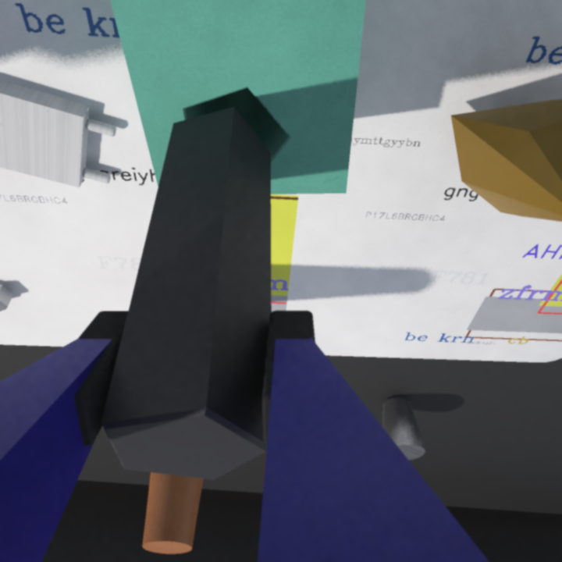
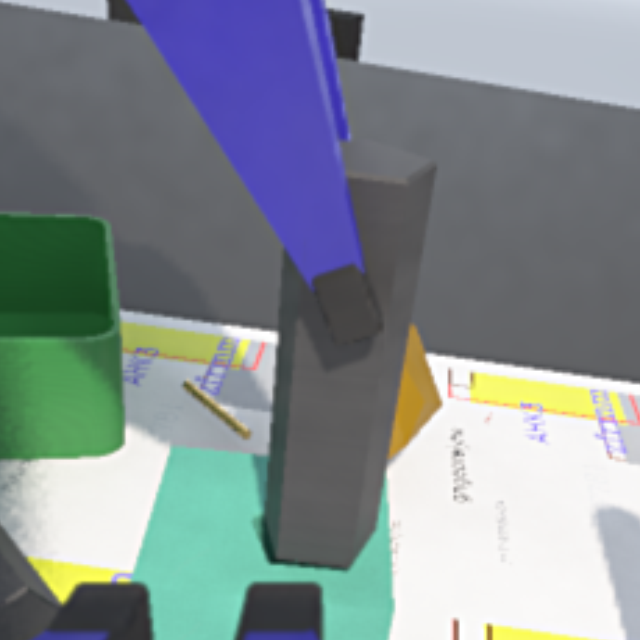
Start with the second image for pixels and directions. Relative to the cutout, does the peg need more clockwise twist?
No.
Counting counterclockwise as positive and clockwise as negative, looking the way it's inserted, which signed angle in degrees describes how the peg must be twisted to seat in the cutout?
3.8°
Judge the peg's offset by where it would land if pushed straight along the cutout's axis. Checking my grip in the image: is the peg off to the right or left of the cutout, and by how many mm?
Right, 2.2 mm
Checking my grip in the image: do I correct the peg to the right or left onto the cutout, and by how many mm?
Left, 2.2 mm
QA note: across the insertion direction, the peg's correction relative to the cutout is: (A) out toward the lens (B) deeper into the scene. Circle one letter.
B
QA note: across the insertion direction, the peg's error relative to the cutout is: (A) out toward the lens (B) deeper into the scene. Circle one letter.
A
